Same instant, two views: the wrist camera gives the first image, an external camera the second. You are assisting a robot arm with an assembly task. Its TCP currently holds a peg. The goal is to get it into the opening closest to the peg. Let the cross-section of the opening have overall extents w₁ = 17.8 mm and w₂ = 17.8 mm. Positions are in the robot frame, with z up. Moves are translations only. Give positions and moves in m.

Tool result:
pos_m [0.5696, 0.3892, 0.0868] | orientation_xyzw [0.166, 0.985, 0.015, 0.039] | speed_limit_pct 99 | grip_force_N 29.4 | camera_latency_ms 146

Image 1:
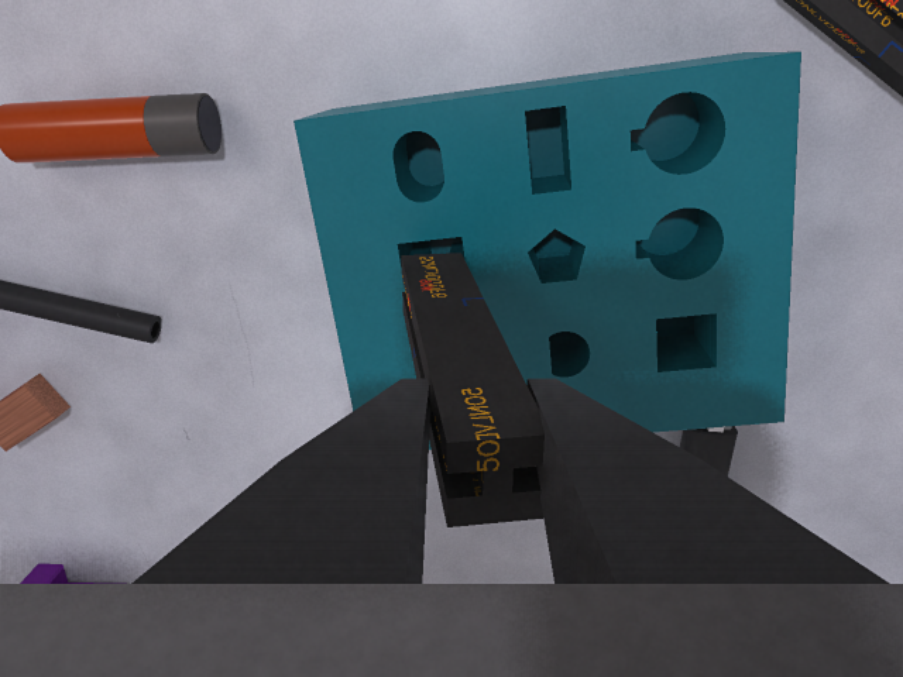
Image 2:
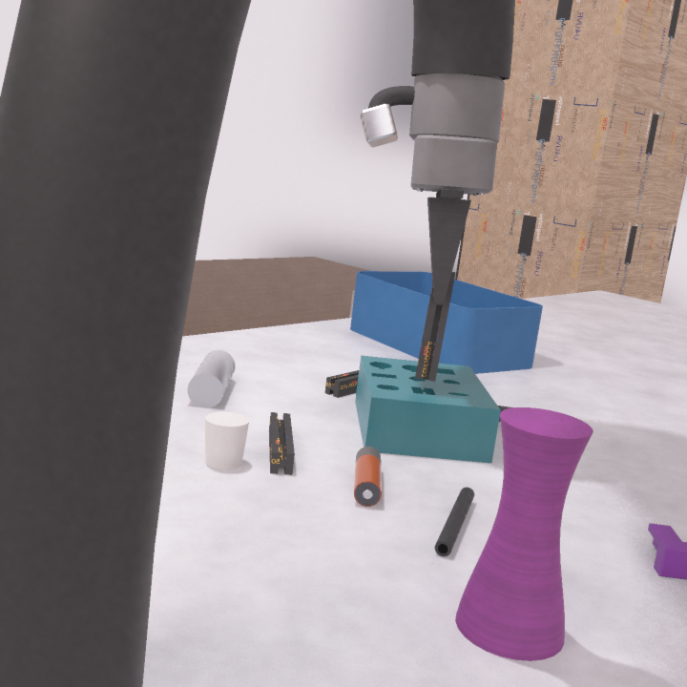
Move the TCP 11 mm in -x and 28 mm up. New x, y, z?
[0.5586, 0.3892, 0.1148]
